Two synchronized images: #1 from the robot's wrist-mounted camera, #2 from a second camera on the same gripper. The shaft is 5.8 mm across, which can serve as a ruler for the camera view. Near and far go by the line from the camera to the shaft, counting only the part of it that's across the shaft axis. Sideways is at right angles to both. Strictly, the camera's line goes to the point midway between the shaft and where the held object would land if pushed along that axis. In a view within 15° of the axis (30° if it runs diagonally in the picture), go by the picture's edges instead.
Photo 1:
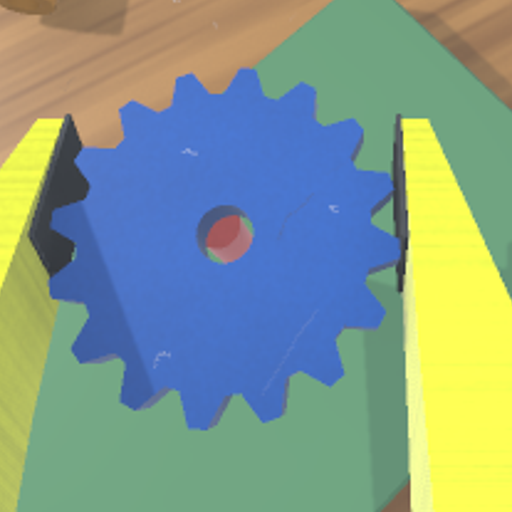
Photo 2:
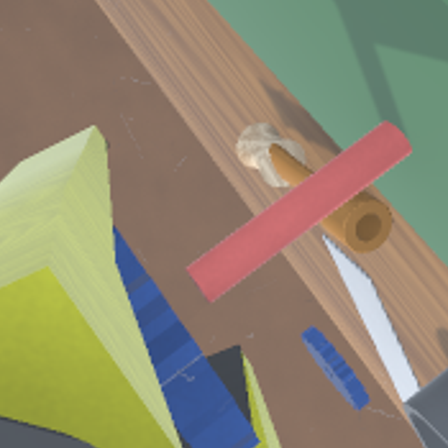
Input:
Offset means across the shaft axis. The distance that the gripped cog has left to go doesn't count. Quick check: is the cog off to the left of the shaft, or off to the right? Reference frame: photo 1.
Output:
It's off to the right.
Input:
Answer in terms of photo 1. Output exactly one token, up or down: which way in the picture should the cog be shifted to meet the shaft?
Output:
up
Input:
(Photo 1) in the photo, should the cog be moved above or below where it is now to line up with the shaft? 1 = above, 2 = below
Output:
1
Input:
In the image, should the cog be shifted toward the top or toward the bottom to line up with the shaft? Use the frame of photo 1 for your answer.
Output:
Toward the top
